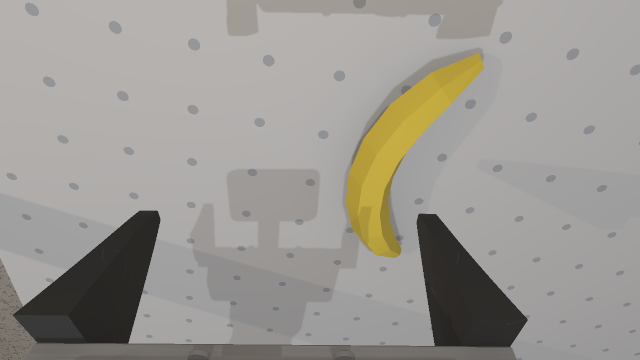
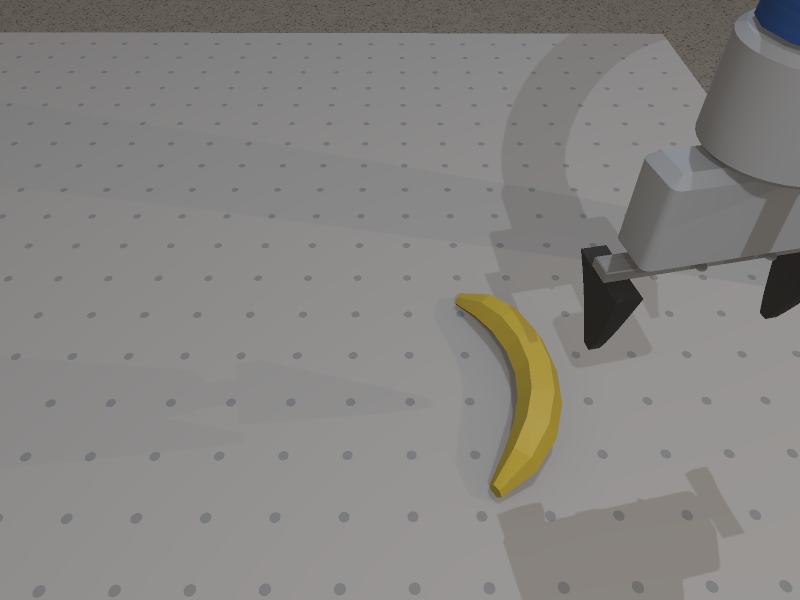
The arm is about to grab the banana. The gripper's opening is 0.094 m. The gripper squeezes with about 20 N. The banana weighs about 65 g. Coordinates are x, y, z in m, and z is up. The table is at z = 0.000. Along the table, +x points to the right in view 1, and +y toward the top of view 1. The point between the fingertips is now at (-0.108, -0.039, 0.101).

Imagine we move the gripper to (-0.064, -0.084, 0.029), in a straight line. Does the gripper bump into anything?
No.

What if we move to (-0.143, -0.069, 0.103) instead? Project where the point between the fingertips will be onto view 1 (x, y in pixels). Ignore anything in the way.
(205, 272)

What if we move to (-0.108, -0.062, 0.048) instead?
(297, 175)

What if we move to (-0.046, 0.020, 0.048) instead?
(455, 4)

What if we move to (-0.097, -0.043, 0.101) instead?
(319, 222)
